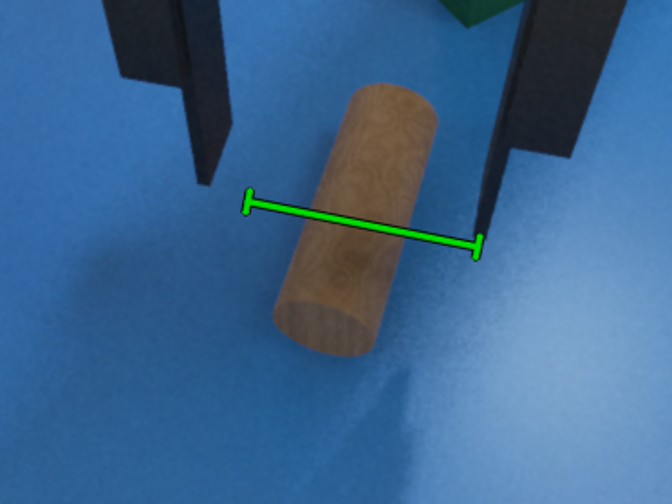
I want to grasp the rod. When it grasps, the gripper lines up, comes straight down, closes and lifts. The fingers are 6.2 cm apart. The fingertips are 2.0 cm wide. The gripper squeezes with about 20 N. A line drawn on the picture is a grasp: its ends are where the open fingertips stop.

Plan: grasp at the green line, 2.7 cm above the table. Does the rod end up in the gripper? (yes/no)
no
